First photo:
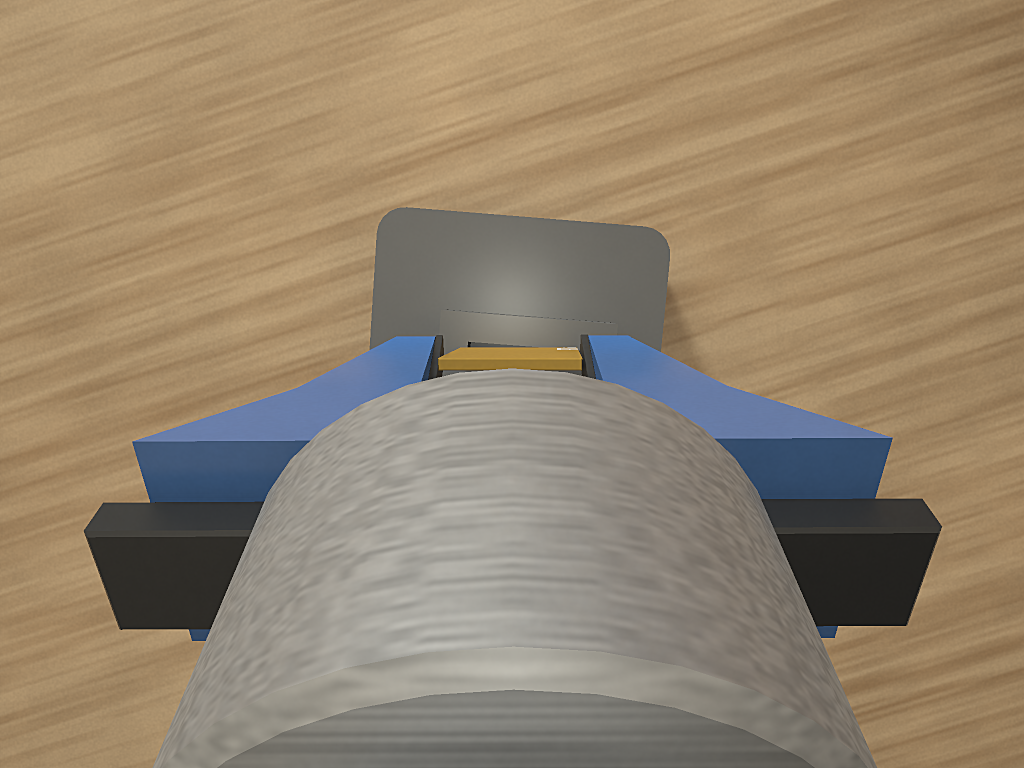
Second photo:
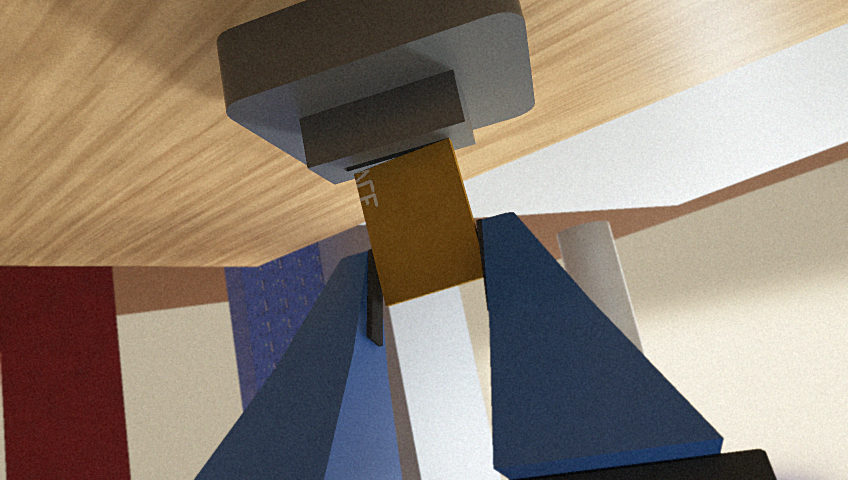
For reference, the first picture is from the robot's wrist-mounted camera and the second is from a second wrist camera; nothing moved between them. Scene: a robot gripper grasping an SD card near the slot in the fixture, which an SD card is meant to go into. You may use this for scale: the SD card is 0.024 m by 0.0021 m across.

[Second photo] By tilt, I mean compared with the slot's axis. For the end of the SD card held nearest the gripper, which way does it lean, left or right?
right

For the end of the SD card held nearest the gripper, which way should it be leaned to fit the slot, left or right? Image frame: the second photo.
left

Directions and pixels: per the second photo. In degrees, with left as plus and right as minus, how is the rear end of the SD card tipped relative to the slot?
-3°

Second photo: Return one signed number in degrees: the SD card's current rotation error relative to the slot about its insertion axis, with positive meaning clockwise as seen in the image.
-5

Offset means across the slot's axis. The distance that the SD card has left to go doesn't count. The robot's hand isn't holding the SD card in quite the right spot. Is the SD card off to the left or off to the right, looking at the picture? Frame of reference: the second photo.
It's off to the right.

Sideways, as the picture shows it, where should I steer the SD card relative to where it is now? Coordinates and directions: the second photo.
Further left
